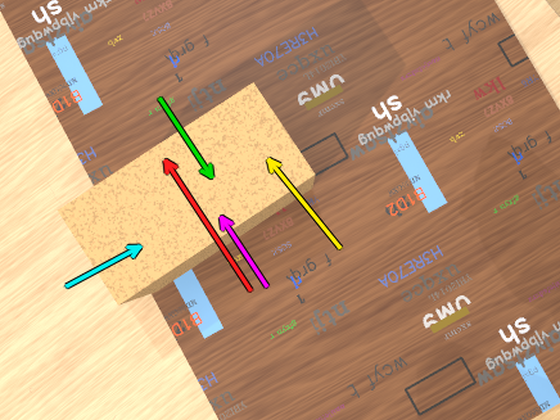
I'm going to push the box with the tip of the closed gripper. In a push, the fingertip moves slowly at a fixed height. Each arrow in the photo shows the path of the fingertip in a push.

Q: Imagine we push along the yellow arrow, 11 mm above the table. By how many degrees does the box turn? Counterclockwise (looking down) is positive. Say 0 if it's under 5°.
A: 37
